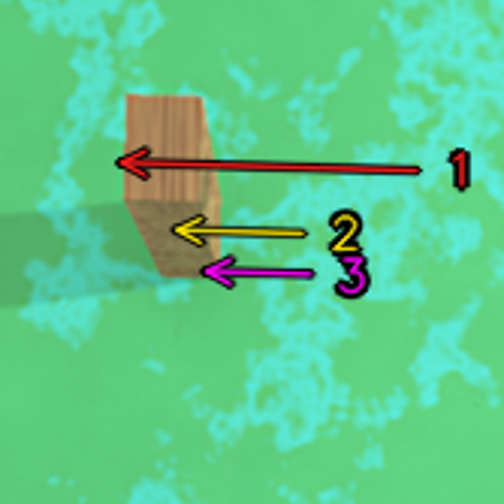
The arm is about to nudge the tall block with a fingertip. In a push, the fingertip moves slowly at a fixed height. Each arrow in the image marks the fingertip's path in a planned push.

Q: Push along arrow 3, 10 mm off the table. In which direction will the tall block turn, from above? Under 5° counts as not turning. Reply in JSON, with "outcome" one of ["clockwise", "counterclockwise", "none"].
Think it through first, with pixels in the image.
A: The push goes from (310, 274) to (206, 271).
In the image, it goes mostly left.
The center of mass is at (179, 199). Projected to the push's height, it's at (189, 231).
The push's line passes below the center of mass.
Pushing left, below the center of mass, turns it clockwise.
Answer: {"outcome": "clockwise"}
